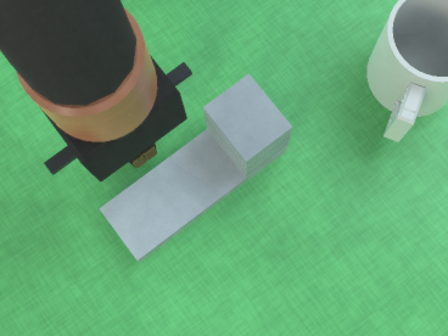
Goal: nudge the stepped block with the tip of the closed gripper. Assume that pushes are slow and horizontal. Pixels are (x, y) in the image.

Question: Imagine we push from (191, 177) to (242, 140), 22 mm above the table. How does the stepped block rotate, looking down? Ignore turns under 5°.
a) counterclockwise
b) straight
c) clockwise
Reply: b

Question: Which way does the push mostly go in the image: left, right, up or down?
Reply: right
